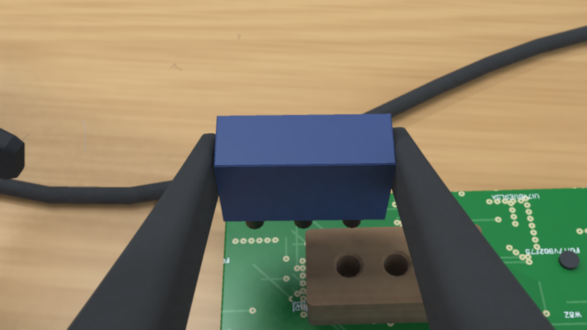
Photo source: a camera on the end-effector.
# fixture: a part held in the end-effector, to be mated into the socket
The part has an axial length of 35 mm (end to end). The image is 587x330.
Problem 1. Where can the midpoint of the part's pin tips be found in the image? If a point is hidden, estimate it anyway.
(303, 220)
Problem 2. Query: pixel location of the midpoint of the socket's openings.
(396, 263)
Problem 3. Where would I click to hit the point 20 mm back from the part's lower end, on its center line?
(303, 177)
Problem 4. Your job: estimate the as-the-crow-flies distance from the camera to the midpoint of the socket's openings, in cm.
18.3 cm
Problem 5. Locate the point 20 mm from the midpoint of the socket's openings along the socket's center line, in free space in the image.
(403, 223)
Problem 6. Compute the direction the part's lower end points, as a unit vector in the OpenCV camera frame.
[0.00, 0.54, 0.84]
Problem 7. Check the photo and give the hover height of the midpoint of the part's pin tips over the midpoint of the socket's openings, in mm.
8.8
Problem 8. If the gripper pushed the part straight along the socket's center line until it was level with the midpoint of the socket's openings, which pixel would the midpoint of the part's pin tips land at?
(304, 237)
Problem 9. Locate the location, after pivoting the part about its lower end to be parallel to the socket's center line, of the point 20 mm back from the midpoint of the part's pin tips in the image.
(300, 175)
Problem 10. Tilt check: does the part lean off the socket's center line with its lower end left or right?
Left
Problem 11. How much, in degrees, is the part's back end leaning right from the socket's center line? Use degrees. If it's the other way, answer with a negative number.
2
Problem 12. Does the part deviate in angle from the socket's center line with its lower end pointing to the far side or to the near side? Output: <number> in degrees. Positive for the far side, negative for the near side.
1
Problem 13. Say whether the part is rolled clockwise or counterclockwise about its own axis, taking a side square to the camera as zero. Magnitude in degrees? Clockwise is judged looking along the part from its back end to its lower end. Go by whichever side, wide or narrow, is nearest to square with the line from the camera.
2 degrees counterclockwise
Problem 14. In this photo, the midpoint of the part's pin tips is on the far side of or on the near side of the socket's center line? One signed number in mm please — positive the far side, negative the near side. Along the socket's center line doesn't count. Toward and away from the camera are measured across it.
5.7
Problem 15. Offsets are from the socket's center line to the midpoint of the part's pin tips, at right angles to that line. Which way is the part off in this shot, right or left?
It's off to the left.
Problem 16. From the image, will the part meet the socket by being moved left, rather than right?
No
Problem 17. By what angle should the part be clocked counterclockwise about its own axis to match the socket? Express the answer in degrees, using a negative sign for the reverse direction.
0
